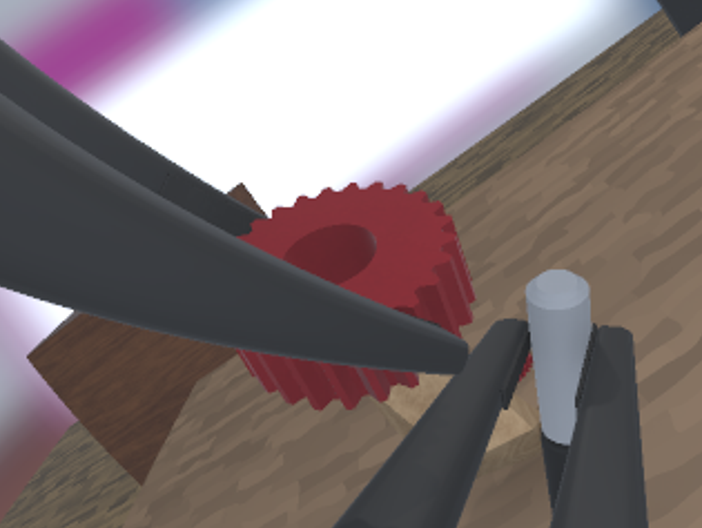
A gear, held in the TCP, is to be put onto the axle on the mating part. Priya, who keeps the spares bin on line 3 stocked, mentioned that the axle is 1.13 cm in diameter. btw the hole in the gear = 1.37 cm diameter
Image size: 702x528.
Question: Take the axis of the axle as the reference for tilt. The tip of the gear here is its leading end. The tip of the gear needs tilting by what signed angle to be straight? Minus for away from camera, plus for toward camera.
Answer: +3.6°
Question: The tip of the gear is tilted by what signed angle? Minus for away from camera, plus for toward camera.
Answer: -3.6°
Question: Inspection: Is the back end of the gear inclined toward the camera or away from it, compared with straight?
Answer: The back end is inclined 3.6° toward the camera.
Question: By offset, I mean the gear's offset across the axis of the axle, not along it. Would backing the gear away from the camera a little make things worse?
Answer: No
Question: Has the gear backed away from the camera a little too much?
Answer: No
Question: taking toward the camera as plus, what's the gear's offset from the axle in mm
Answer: +18.3 mm
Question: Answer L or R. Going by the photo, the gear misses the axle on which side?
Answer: L
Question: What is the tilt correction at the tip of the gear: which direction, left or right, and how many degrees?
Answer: Left, 7.4°
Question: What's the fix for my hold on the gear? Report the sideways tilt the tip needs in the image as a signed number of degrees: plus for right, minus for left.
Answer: -7.4°
